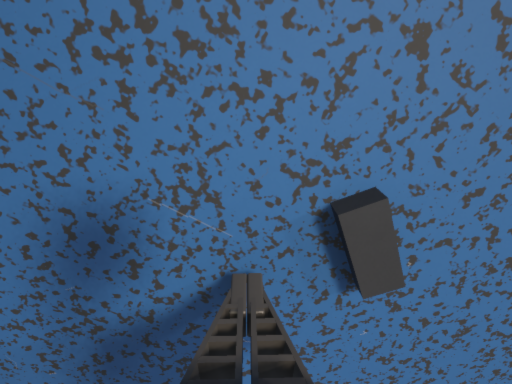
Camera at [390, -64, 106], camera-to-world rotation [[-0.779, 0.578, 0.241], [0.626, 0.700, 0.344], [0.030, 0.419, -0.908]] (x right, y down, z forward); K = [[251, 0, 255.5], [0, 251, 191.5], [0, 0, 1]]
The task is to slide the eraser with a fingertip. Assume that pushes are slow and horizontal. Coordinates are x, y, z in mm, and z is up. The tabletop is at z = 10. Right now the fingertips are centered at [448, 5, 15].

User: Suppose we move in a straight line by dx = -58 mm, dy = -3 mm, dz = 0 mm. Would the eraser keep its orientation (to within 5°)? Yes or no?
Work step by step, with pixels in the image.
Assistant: The push goes from [246, 285] to [349, 212].
In the image, it goes mostly right.
The center of mass is at [368, 246].
The push's line passes above the center of mass.
Pushing right, above the center of mass, turns it clockwise.
Answer: No
